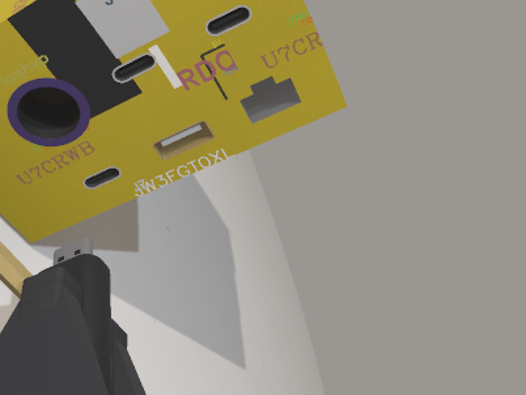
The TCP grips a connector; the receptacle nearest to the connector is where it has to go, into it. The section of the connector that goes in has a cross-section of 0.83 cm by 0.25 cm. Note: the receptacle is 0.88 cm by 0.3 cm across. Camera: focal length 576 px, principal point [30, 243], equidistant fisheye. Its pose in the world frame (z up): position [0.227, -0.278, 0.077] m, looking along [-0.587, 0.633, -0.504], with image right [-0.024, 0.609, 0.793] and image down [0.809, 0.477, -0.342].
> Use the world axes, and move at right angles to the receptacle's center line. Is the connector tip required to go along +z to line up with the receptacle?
Yes
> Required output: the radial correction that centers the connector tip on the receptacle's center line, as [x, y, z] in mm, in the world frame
[1.0, 6.9, 1.4]
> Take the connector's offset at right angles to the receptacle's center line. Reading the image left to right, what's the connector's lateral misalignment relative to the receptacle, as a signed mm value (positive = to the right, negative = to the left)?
-5.2 mm
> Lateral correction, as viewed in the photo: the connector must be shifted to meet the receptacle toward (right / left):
Right
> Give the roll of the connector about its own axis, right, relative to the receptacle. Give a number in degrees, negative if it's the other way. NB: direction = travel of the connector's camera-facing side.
1
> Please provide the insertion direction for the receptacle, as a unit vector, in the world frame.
[-0.99, 0.14, 0.00]
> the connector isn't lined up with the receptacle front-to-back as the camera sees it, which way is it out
forward, toward the camera
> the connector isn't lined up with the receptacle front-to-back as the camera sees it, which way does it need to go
back, away from the camera
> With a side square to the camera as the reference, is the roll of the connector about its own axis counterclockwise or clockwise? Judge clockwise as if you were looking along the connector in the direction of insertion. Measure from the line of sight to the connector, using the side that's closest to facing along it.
Counterclockwise
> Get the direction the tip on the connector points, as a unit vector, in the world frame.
[-0.99, 0.15, -0.05]
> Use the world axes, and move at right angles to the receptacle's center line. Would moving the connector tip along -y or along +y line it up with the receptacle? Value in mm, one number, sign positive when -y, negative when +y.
-6.9
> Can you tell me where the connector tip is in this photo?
[73, 247]
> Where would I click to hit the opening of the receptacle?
[101, 177]
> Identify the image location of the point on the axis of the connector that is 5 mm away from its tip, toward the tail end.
[72, 266]
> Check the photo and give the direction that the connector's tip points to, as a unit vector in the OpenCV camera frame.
[0.08, -0.71, 0.70]
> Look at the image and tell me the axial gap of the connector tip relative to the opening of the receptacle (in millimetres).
26.4
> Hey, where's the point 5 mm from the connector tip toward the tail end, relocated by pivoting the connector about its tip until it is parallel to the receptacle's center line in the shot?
[71, 266]
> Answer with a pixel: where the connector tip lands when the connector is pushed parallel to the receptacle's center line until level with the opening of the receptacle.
[80, 159]
